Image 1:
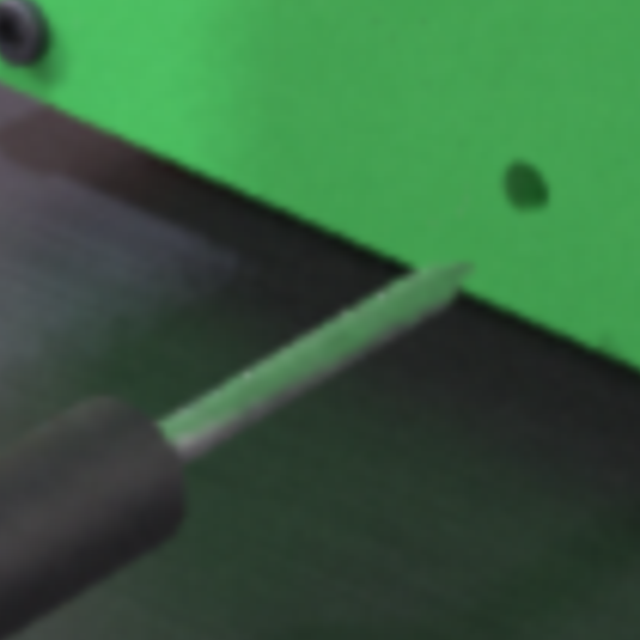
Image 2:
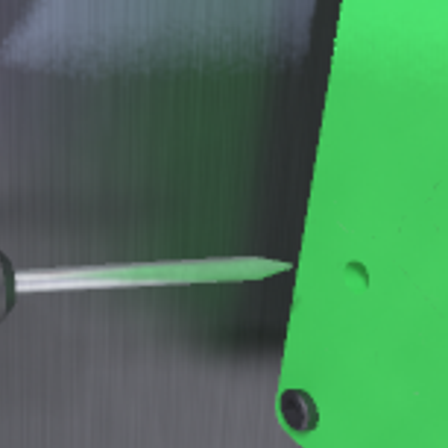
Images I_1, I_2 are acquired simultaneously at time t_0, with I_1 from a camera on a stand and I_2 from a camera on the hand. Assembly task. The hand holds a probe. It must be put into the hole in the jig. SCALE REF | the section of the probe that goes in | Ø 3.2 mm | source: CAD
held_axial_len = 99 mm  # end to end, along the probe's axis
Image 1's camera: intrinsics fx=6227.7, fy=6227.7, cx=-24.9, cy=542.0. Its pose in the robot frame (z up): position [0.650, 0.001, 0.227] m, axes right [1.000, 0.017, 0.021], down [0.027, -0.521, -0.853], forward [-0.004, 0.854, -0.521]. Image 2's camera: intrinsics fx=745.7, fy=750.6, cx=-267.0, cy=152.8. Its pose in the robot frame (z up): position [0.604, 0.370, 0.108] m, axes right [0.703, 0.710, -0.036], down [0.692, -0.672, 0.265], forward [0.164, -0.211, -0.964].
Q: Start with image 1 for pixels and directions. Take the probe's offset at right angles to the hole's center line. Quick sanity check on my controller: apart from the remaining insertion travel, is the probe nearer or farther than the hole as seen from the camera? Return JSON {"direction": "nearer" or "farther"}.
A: {"direction": "farther"}
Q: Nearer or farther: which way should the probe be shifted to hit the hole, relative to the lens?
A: Nearer
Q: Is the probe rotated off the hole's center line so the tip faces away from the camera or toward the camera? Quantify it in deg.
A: Away, 1°
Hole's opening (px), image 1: (525, 189)
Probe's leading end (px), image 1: (473, 263)
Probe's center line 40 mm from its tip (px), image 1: (115, 477)
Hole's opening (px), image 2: (356, 276)
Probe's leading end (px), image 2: (290, 265)
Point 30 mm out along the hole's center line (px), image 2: (117, 283)
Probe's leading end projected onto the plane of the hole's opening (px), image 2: (333, 264)
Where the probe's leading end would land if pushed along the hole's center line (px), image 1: (522, 237)
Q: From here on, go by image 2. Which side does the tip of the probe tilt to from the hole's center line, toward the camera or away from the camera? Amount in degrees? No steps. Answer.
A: Toward, 1°
